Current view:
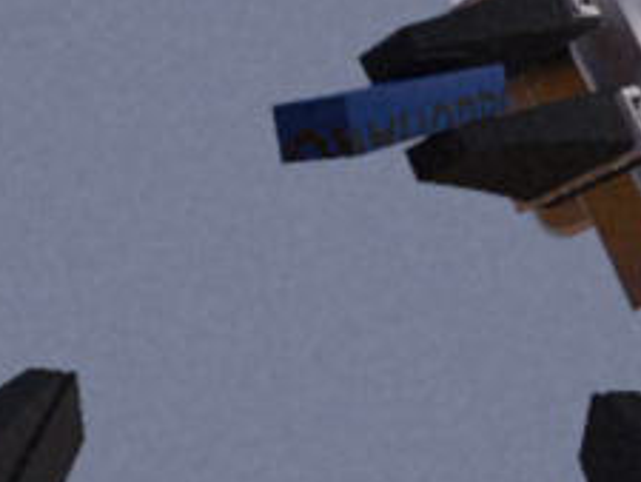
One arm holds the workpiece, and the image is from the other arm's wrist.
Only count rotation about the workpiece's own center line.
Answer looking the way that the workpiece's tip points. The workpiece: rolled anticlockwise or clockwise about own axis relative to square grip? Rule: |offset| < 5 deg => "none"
Anticlockwise
